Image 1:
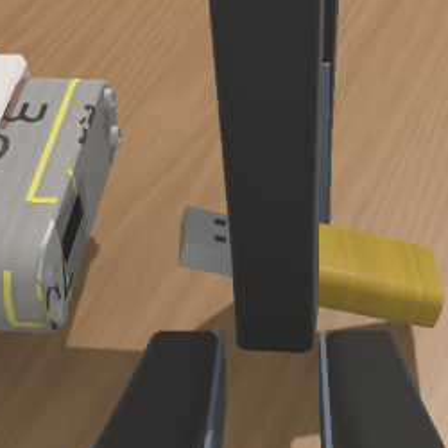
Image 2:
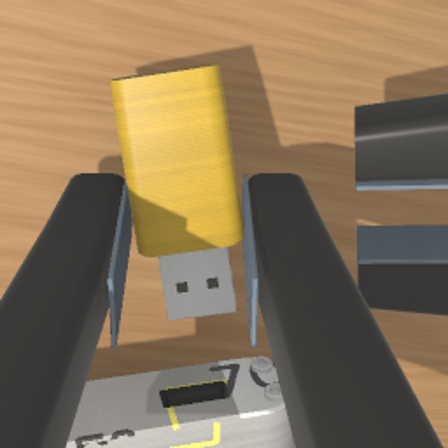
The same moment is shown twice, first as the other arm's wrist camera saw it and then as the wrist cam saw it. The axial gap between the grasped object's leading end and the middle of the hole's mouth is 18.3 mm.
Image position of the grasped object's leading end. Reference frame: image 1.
[182, 235]
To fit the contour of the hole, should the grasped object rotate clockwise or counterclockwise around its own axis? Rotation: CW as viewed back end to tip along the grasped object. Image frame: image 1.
Counterclockwise
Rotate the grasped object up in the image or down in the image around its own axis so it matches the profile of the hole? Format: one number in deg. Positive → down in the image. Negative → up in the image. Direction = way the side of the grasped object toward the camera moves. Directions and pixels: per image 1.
+13
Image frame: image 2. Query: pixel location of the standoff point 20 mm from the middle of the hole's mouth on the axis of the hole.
[194, 303]
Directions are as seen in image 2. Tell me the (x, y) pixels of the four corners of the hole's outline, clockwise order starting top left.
[158, 390], [224, 380], [231, 397], [163, 408]
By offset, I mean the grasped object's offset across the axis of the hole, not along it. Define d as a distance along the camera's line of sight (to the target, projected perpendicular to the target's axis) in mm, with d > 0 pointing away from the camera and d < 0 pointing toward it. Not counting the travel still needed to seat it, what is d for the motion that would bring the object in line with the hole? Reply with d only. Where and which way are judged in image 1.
1.5
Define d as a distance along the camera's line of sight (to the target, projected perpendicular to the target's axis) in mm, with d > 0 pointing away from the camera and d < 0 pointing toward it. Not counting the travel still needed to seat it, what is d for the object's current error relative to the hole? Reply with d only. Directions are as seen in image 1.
-1.5
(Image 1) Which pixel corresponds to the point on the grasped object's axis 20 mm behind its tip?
[302, 260]
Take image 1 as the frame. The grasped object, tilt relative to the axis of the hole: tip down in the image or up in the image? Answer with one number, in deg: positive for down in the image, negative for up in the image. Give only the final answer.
-9
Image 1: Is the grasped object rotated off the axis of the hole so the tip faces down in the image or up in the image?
Up
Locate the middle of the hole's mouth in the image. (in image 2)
[194, 394]
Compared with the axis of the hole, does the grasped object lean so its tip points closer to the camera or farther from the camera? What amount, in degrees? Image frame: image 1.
16° closer
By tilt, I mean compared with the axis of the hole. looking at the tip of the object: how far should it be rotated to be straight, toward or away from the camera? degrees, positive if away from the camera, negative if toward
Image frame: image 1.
+16°
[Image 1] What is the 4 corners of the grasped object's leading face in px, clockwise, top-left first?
[185, 204], [184, 242], [178, 266], [179, 227]
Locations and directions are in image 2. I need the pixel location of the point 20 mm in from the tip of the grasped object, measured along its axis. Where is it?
[185, 201]
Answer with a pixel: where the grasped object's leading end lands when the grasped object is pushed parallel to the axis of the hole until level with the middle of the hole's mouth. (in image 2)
[202, 395]
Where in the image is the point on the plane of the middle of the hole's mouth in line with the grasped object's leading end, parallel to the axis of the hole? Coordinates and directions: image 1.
[69, 230]
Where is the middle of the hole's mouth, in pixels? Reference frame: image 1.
[72, 227]
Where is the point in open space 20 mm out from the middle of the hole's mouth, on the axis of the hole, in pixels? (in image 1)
[194, 233]
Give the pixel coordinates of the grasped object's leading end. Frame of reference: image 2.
[202, 312]
